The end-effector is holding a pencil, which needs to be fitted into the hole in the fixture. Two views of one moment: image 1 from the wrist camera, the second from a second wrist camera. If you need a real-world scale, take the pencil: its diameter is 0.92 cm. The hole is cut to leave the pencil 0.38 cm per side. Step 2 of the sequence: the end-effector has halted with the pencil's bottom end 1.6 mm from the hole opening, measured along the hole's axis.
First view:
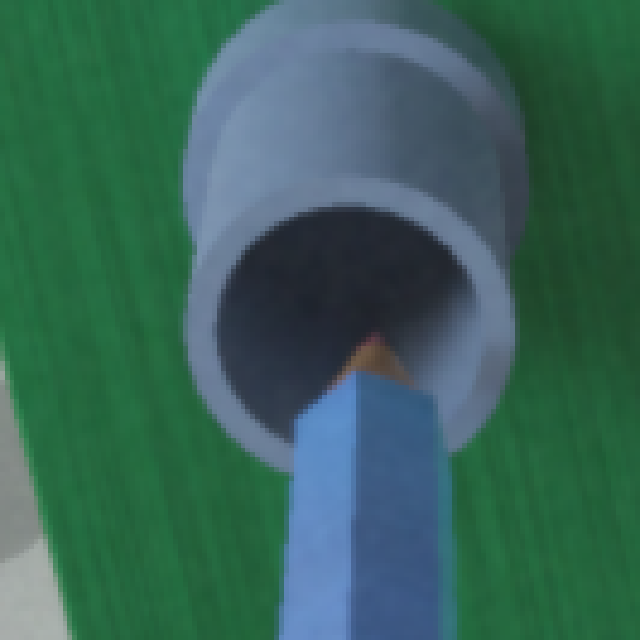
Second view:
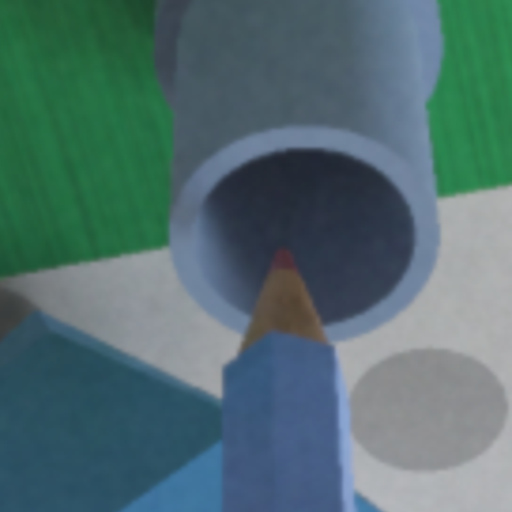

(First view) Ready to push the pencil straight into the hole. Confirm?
Yes. It's lined up and straight, so guide it straight in.
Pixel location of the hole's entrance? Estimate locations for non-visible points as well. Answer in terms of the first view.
[349, 332]
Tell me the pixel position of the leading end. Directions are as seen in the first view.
[375, 341]
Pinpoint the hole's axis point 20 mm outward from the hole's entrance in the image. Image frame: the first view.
[343, 471]
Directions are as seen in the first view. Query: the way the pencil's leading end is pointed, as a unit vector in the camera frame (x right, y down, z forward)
[0.06, -0.20, 0.98]
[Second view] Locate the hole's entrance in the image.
[304, 239]
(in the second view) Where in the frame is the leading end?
[282, 253]
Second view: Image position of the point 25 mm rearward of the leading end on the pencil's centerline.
[288, 482]
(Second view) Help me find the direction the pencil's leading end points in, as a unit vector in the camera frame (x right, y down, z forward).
[0.02, -0.54, 0.84]
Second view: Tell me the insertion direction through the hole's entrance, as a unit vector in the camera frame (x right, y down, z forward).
[0.02, -0.54, 0.84]
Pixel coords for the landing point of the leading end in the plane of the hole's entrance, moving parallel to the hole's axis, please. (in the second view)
[282, 240]
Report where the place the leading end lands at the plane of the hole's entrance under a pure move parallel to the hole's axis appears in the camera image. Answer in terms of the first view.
[376, 331]
